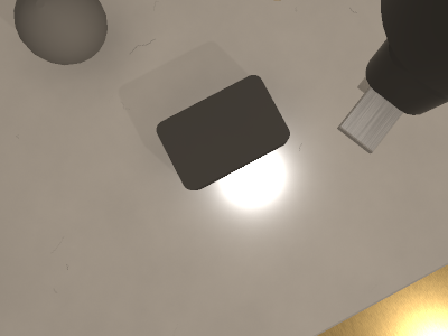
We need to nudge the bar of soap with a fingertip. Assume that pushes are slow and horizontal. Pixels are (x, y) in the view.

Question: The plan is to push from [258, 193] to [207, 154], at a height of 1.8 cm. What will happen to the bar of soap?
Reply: It slides, and turns clockwise by about 30° (seen from above).
